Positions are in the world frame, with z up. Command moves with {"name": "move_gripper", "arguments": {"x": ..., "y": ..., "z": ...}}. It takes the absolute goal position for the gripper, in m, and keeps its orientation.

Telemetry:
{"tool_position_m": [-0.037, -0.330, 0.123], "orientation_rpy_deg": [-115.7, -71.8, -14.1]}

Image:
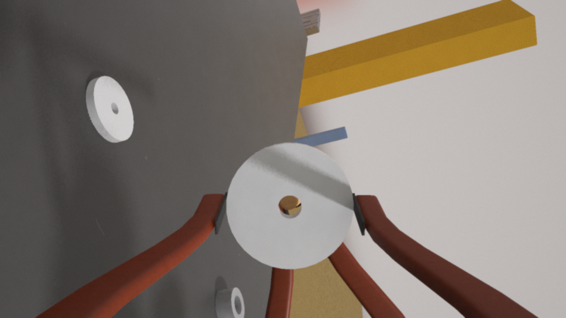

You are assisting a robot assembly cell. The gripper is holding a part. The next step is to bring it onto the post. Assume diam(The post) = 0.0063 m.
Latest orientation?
[-115.7, -71.8, -14.1]
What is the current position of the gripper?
[-0.037, -0.330, 0.123]
